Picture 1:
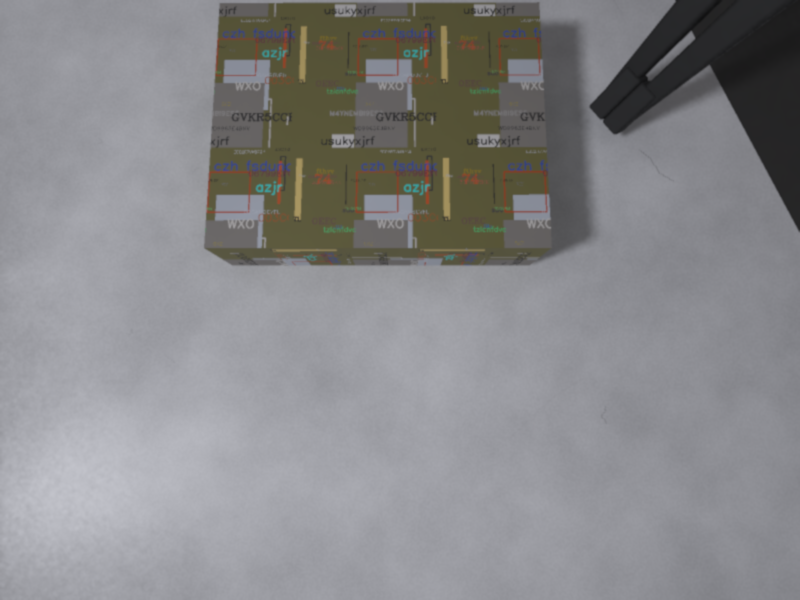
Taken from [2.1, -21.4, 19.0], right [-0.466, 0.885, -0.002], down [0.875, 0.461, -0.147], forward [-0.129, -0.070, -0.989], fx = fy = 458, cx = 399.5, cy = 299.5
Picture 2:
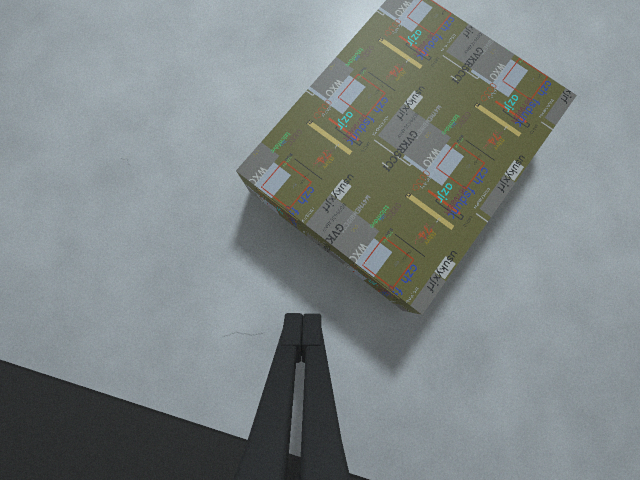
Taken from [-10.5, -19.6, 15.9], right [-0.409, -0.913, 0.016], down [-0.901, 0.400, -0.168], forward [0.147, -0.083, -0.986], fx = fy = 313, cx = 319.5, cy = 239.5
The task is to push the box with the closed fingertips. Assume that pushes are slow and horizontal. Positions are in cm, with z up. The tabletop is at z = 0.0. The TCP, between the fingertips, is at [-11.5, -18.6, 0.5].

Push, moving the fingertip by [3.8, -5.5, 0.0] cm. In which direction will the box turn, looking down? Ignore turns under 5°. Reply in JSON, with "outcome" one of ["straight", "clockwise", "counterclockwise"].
{"outcome": "straight"}

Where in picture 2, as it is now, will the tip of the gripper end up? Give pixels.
[372, 206]

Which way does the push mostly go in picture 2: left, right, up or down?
up

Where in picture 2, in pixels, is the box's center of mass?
[402, 146]

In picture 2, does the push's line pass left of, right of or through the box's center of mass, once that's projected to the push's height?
Through it
